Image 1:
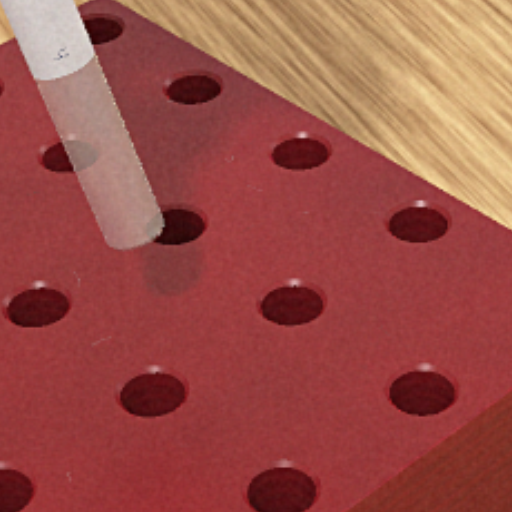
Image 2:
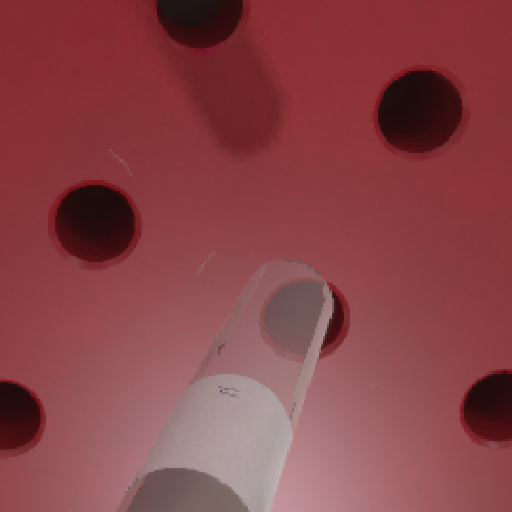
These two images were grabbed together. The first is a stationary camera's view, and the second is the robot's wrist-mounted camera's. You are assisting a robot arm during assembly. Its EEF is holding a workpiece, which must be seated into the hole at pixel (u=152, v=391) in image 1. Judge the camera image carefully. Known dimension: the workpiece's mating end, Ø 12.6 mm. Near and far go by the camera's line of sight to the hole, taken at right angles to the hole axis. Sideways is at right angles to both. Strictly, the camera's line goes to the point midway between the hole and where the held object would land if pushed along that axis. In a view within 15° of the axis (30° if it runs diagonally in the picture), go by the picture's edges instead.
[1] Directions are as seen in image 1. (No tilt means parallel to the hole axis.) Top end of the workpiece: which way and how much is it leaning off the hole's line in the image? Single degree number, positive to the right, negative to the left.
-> -14°
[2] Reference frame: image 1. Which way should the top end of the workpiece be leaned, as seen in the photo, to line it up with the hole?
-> Right
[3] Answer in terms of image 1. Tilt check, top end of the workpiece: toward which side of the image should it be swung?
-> Right
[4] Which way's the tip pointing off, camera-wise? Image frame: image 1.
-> Toward the camera.
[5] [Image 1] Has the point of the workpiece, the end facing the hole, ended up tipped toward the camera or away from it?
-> Toward the camera
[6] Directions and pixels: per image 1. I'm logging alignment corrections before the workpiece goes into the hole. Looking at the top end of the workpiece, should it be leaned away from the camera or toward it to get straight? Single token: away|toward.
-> toward
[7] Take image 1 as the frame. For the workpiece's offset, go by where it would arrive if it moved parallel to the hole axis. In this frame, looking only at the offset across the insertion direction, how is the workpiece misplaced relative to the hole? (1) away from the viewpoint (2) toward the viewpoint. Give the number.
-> 1
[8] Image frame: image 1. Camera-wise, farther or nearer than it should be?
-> Farther
